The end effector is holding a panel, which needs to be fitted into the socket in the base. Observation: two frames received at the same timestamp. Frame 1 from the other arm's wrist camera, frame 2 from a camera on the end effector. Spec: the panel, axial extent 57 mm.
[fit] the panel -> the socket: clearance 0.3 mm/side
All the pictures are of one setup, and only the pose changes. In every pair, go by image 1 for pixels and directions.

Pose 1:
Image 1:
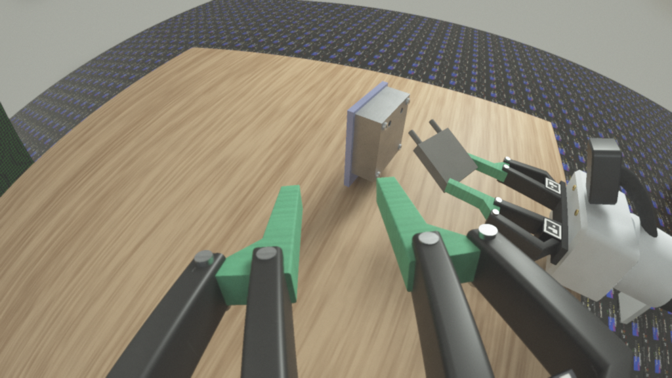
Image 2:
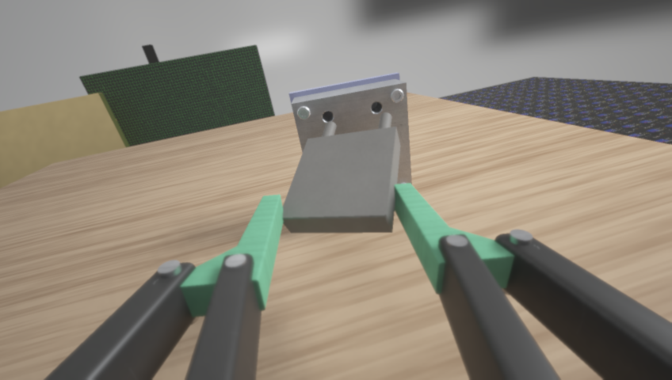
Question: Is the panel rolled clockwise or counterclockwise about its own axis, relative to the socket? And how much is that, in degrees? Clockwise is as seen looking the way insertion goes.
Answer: counterclockwise, 8 degrees
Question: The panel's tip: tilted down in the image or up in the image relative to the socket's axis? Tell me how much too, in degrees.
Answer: up, 31 degrees
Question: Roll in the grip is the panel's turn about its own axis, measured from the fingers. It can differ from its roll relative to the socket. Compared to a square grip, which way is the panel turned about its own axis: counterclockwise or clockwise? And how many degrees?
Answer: counterclockwise, 17 degrees
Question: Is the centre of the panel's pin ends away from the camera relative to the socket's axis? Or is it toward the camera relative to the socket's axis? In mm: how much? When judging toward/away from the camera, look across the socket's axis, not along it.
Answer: toward, 0.1 mm

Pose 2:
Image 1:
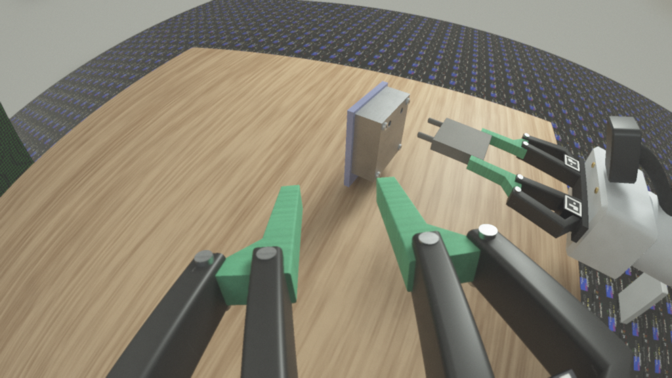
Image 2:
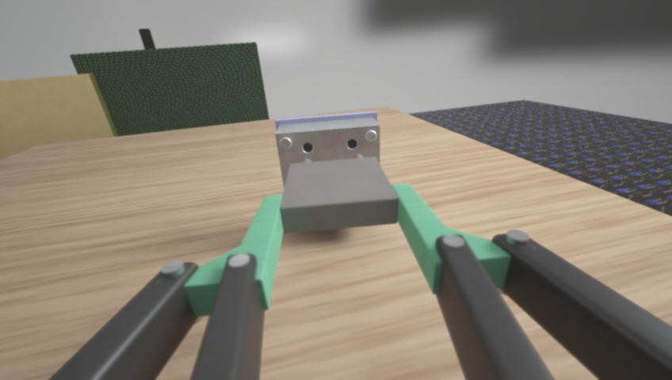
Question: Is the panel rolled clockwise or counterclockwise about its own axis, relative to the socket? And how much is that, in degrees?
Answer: 0 degrees
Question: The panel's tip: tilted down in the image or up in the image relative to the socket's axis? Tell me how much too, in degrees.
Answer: 0 degrees
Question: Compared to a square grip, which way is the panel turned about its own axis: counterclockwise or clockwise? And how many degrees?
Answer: 0 degrees
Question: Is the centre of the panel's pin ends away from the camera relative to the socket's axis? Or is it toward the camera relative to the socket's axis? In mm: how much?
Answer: away, 0.2 mm

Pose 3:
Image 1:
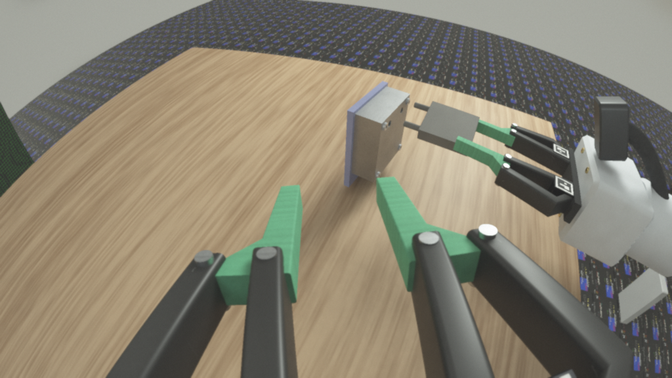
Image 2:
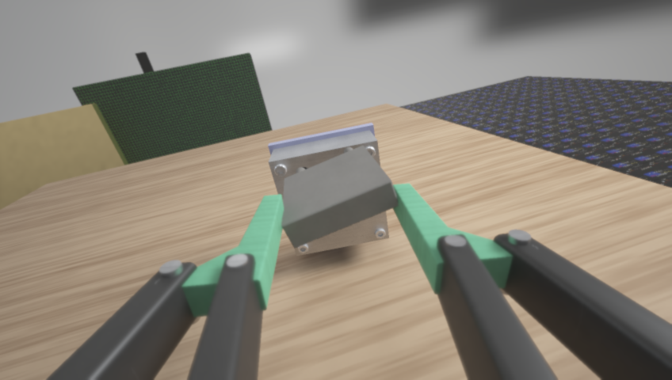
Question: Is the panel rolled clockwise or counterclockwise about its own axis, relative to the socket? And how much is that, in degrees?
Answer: counterclockwise, 11 degrees
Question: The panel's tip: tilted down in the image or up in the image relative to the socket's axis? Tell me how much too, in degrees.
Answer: down, 2 degrees
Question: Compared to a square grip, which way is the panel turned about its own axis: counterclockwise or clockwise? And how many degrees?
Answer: counterclockwise, 17 degrees
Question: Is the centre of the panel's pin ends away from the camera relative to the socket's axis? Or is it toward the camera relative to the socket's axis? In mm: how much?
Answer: toward, 4.6 mm

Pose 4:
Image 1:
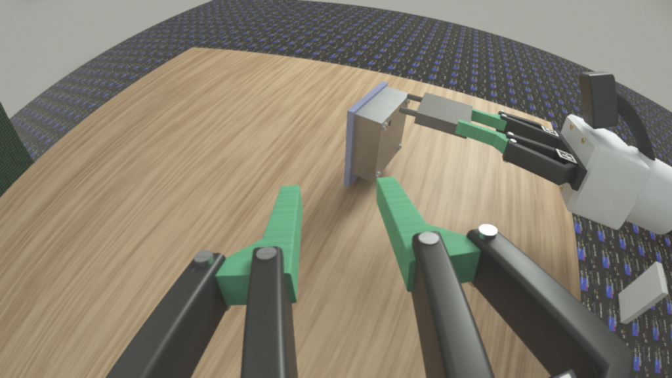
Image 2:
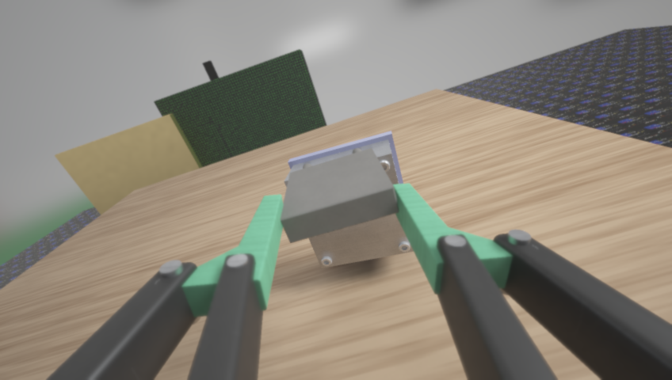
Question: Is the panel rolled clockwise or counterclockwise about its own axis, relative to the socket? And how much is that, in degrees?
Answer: clockwise, 1 degree
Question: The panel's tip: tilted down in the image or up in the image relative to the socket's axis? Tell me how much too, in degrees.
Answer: down, 4 degrees
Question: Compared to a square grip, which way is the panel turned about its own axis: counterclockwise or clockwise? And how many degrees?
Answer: counterclockwise, 13 degrees
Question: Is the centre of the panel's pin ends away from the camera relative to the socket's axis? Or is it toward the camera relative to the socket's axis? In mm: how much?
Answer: toward, 8.4 mm

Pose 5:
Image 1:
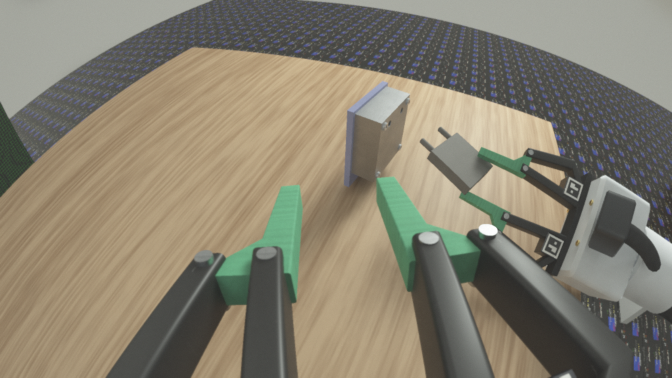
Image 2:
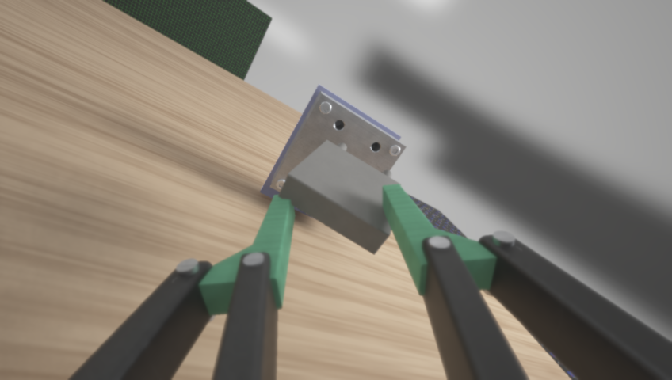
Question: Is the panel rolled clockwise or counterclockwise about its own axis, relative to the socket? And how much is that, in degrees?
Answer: counterclockwise, 4 degrees
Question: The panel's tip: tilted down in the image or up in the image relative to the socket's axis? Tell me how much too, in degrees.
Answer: up, 20 degrees
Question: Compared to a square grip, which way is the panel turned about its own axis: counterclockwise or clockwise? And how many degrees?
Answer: clockwise, 31 degrees
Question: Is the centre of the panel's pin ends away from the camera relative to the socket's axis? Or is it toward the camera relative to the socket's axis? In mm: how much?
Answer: away, 4.1 mm

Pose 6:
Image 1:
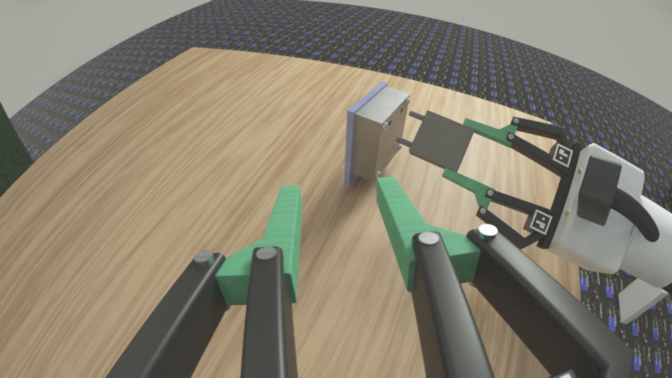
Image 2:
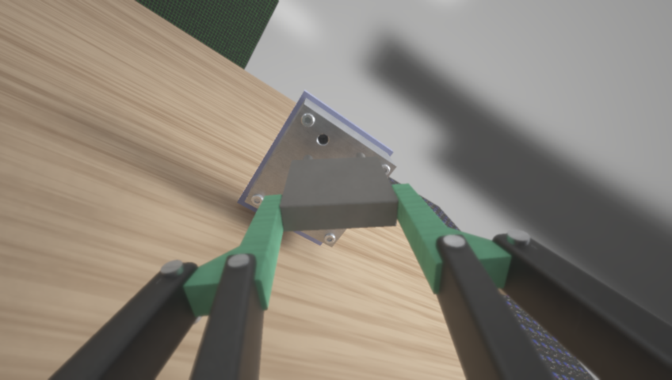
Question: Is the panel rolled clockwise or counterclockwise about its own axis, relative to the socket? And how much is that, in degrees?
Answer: counterclockwise, 36 degrees
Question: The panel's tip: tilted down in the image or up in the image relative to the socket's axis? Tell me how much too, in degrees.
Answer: up, 1 degree
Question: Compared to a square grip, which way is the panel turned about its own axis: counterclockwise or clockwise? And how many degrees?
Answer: clockwise, 2 degrees
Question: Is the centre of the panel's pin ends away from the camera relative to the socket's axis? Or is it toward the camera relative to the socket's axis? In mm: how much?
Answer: toward, 2.5 mm
